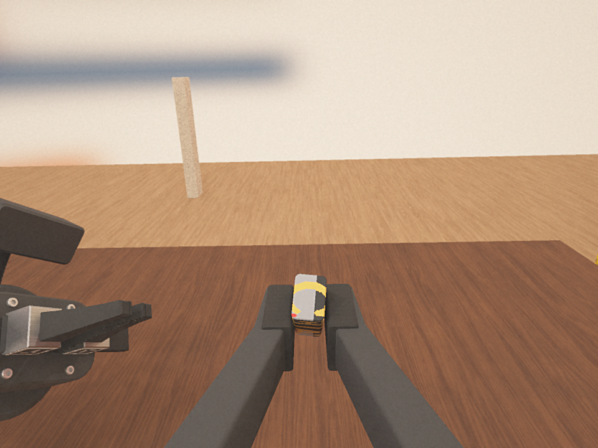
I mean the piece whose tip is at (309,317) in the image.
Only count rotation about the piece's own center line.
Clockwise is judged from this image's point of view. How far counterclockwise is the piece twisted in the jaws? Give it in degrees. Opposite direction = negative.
-5.9
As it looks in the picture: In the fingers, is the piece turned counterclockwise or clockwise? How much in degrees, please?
5.9° clockwise
